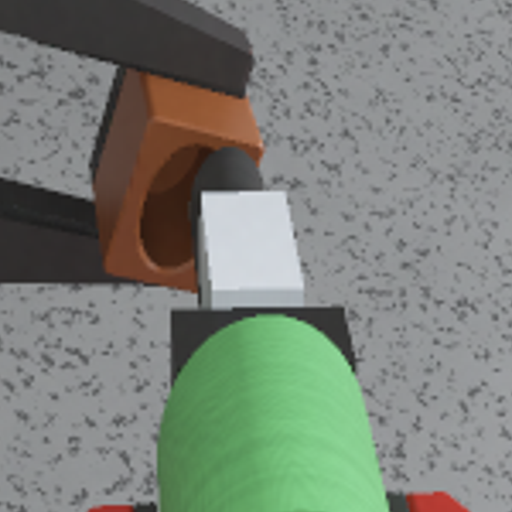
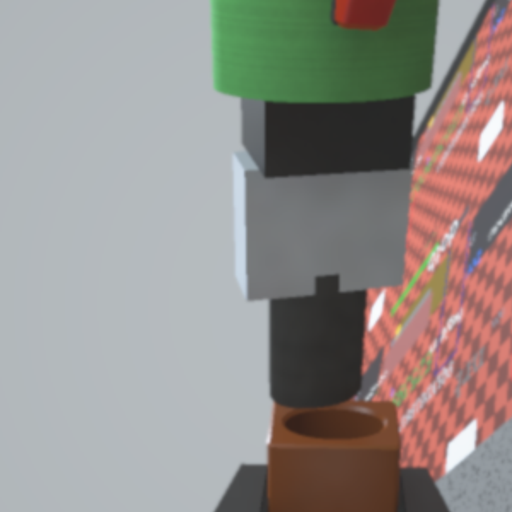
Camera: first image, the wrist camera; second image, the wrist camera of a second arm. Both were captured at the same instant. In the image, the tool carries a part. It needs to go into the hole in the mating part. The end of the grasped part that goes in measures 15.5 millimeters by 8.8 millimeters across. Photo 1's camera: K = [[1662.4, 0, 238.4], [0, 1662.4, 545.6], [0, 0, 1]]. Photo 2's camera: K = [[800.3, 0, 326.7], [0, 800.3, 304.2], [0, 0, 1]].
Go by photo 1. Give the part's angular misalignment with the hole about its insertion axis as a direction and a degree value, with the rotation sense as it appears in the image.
anticlockwise 17 deg
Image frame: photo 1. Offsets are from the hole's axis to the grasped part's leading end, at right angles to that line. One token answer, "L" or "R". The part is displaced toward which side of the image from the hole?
R
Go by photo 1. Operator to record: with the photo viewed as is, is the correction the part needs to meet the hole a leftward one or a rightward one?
Leftward
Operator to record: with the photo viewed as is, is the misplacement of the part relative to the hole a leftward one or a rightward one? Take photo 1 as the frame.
Rightward
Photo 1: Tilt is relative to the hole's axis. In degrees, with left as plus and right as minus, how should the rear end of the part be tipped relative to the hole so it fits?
-3°
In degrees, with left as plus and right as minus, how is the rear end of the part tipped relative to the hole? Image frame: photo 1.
+3°
